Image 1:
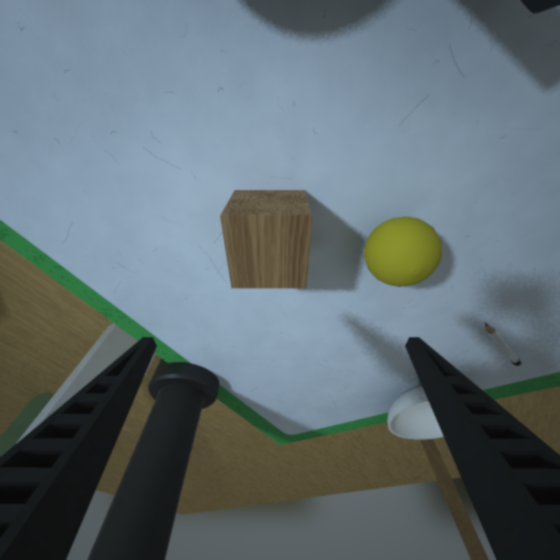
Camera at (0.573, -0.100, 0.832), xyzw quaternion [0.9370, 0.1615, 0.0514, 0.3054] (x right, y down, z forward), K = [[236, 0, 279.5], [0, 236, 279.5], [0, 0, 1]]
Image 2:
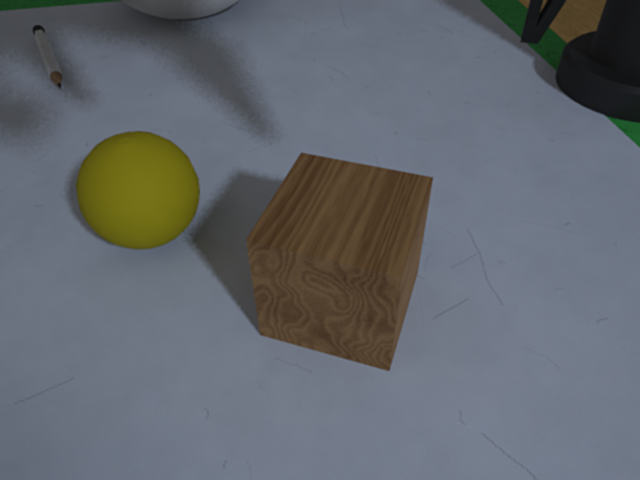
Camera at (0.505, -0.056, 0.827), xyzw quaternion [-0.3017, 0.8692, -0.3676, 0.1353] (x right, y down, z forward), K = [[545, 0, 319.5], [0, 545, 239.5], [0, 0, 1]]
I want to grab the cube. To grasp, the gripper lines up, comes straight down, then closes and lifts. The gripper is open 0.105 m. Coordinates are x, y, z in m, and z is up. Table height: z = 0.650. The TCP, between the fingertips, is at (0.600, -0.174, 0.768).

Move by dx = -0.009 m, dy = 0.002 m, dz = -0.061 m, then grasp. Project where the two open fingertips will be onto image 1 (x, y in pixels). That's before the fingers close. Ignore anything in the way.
(181, 257) and (352, 256)

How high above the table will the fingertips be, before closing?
0.057 m

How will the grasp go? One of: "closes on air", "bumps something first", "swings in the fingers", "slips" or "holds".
closes on air

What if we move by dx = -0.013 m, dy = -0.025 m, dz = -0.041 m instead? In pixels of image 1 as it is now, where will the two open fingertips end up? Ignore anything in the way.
(160, 307) and (333, 307)

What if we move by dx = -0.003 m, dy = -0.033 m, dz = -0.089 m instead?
(198, 276) and (329, 276)

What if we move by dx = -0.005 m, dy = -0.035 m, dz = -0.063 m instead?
(183, 299) and (331, 299)
